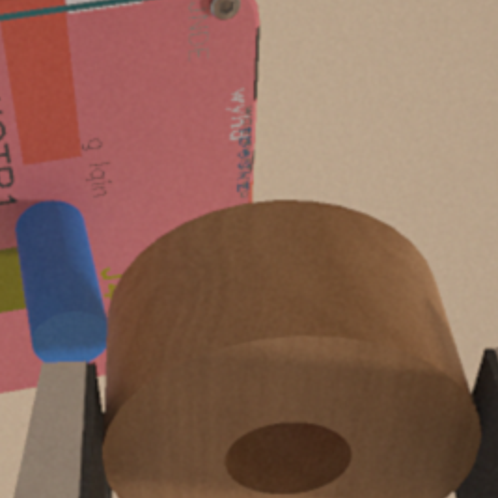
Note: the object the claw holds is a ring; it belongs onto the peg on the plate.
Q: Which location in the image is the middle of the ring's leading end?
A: [269, 323]
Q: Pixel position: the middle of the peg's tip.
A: [71, 340]
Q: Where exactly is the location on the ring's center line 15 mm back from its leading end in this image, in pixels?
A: [283, 425]
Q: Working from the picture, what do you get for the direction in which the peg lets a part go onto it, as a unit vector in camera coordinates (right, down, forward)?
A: [-0.17, -0.67, 0.73]
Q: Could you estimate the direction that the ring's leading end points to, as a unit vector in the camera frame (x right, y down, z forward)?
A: [0.02, -0.70, 0.72]
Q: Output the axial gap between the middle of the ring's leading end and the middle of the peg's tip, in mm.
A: 14.8 mm
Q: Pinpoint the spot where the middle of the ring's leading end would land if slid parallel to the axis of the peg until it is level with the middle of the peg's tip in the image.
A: [237, 243]
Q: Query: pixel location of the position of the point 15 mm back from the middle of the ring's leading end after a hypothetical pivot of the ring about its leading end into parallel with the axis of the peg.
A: [309, 421]
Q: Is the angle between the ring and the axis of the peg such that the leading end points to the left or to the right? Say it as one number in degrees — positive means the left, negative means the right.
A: -11
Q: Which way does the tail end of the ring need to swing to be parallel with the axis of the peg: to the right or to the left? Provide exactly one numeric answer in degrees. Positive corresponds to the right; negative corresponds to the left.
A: 11
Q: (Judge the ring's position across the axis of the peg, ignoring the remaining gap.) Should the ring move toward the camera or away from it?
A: away
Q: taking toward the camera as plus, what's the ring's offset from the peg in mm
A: +9.0 mm
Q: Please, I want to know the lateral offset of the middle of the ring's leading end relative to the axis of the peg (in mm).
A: 26.6 mm
